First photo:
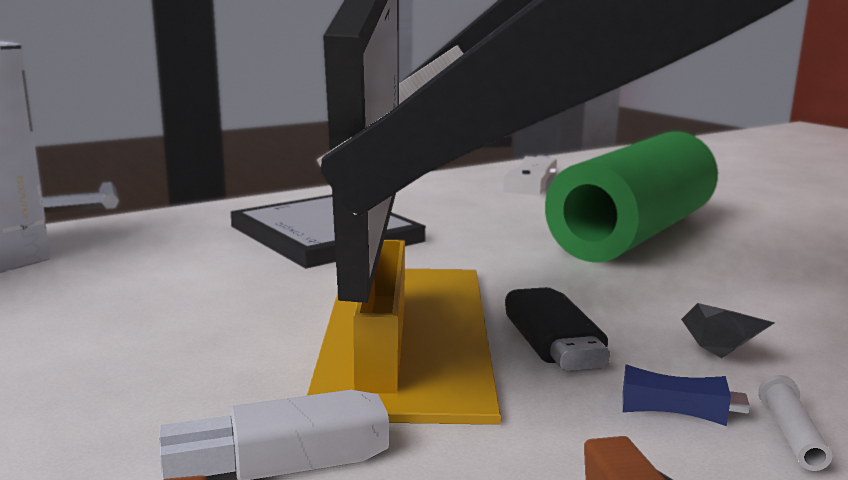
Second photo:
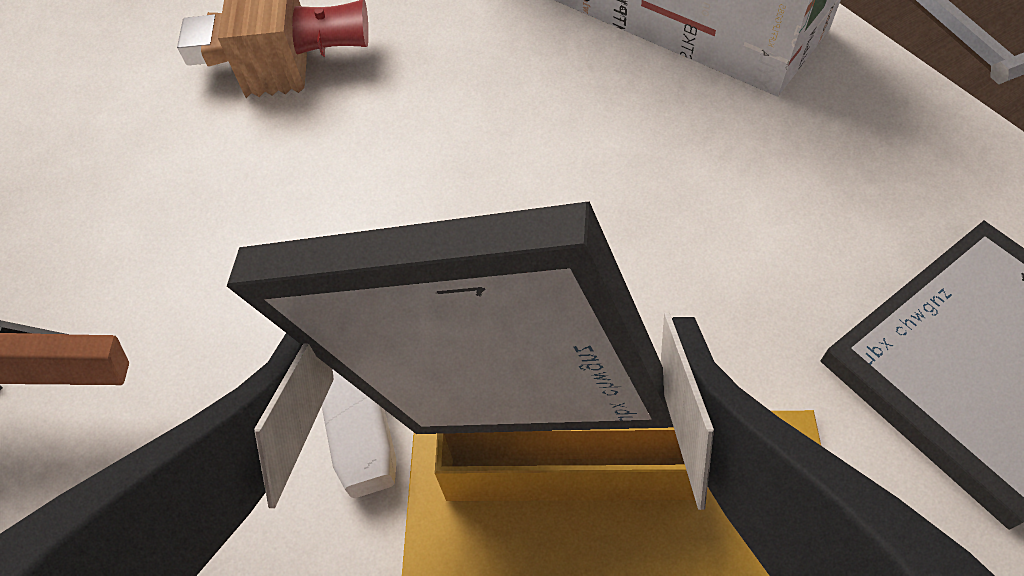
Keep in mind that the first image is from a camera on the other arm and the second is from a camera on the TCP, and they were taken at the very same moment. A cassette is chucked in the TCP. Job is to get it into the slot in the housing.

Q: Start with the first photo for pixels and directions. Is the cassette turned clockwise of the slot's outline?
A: Yes.

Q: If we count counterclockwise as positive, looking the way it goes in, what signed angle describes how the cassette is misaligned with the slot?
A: -6°

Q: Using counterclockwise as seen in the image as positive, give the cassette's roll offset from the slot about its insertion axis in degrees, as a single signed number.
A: -6

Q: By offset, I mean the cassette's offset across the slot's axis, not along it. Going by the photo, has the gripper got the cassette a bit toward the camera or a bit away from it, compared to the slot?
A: A bit toward the camera, 6.5 mm.

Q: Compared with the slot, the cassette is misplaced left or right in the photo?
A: Left

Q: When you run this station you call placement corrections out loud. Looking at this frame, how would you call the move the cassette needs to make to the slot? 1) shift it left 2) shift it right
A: 2

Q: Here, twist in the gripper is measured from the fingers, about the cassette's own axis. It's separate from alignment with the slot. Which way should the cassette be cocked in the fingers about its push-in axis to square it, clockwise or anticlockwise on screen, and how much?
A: anticlockwise, 5°

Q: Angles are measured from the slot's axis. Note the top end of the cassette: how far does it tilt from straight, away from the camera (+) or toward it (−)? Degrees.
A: -17°
